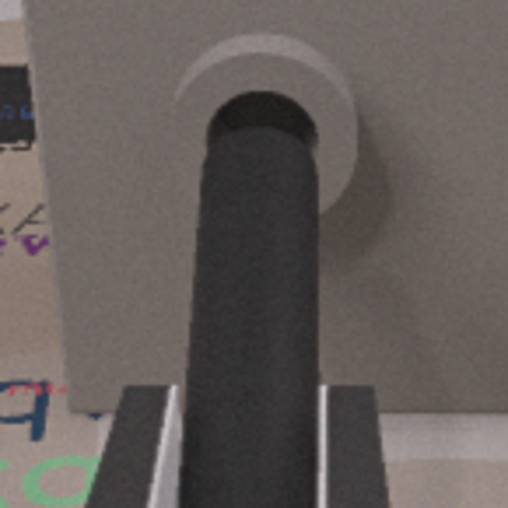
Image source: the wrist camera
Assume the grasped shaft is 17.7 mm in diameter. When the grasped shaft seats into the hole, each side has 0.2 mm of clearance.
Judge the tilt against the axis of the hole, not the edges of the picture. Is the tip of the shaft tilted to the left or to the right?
The tip is tilted to the left.

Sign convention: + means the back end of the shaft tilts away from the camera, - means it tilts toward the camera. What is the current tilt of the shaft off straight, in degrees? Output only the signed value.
+12

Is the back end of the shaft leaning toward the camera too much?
No
